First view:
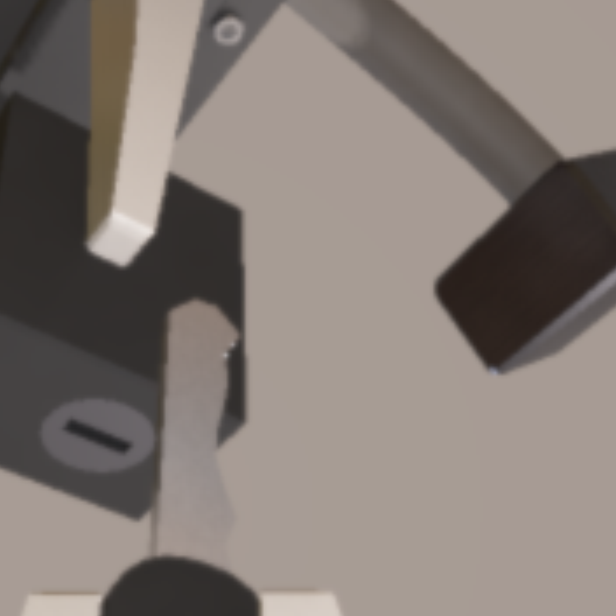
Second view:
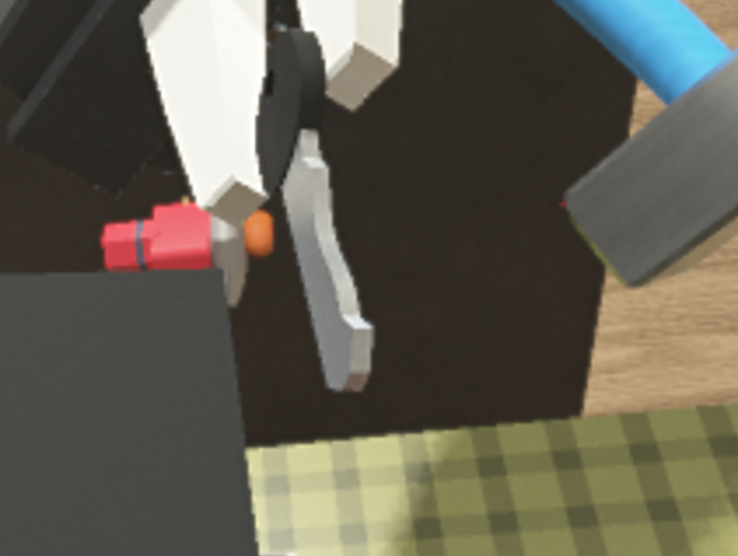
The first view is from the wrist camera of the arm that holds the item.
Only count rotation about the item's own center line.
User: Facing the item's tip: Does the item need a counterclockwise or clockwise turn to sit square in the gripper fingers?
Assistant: clockwise
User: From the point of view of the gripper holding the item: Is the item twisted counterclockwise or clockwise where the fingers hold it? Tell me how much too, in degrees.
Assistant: clockwise, 26°
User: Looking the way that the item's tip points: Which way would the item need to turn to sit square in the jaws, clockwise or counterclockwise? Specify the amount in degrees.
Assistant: counterclockwise, 26°
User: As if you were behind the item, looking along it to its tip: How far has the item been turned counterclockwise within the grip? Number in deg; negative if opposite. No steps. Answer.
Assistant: -26
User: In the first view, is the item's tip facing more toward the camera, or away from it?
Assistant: away
